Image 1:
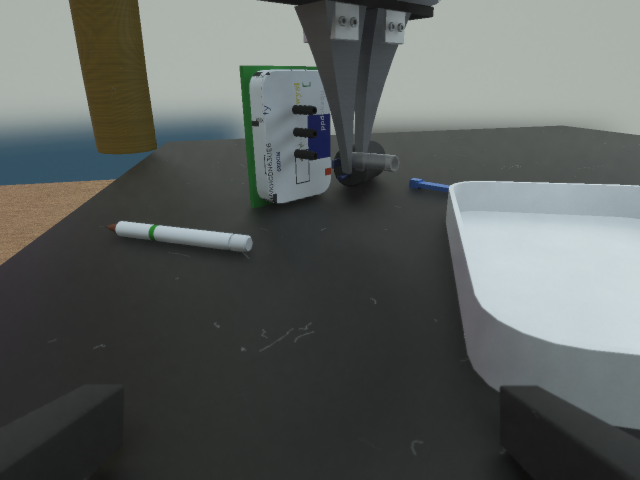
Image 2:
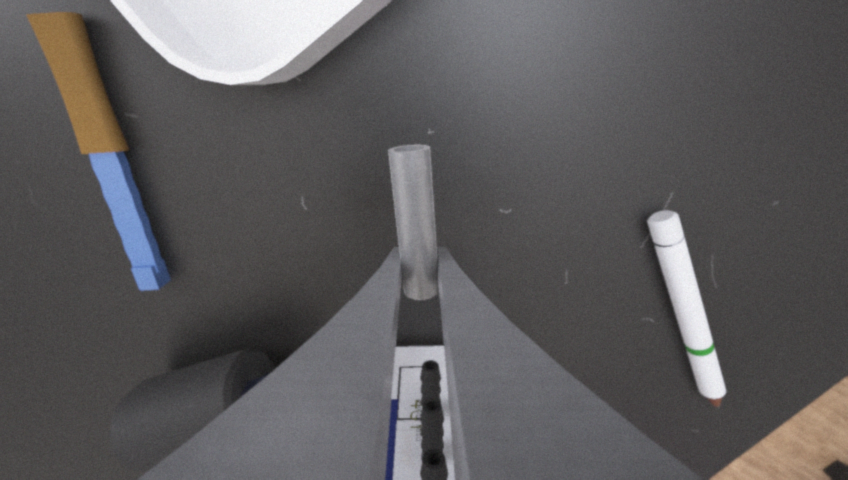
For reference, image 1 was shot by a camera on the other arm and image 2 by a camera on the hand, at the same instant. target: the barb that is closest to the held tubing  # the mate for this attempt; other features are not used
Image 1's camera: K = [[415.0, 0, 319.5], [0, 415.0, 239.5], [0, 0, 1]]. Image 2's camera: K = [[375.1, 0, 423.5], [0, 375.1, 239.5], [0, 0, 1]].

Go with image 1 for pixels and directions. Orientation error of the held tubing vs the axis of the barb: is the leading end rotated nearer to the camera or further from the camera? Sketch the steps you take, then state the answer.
If it were straight, the held tubing would be seen about 47° from end-on
It's seen about 50° from end-on
Its back end leans 50 - 47 = 3° further from the camera, so its leading end points nearer to the camera
So: nearer
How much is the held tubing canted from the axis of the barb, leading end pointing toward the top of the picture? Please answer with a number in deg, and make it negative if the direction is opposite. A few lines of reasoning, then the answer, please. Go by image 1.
Leading end at [345, 158]
30 mm back along its center line: [384, 162]
If it were straight, that would be at [382, 164]
The difference has a component of 2.2 px toward the top of the picture
At about 1.73 px/mm, that's 2.2 / 1.73 = 1.3 mm
Its back end leans asin(1.3 / 30) = 2° that way, so its leading end points toward the bottom of the picture
So: -2
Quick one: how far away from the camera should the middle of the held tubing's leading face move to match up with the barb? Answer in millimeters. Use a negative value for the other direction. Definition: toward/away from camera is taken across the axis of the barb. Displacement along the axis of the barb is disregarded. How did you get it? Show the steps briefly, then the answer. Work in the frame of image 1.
Image 1: leading end at [345, 158], barb at [315, 156]
Image 2: leading end at [421, 290], barb at [430, 365]
Let g be the gap along the axis, d the offset away from image 1's camera, and s the offset downward in image 1
s ≈ -1.3 mm
In image 1 it looks 19.0 mm out along the axis: 0.69 g + 0.73 d = 19.0
In image 2 it looks -2.1 mm across the axis (right is positive): -0.98 d + 0.21 s = -2.1
Solving: g = 25.6 mm, d = 1.9 mm
So: -1.9
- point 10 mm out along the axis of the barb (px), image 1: [325, 157]
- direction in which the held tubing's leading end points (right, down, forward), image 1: [-0.73, -0.20, 0.66]
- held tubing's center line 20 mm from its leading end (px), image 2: [415, 220]
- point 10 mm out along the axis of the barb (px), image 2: [430, 337]
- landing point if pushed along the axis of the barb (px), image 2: [423, 367]
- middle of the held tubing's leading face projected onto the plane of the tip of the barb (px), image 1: [317, 154]
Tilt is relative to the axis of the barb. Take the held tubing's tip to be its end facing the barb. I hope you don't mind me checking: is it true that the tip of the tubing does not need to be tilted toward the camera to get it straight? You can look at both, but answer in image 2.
No
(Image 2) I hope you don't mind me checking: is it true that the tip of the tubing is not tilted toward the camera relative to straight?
Yes
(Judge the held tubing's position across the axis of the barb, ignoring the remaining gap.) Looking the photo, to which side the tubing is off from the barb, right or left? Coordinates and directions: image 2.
Left
